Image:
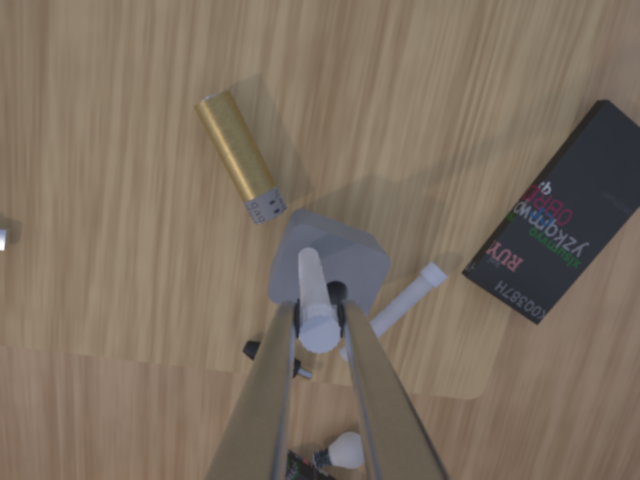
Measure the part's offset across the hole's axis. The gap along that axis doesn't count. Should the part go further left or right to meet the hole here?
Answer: right

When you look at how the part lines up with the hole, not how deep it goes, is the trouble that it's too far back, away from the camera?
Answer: No

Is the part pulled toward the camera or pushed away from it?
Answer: pulled
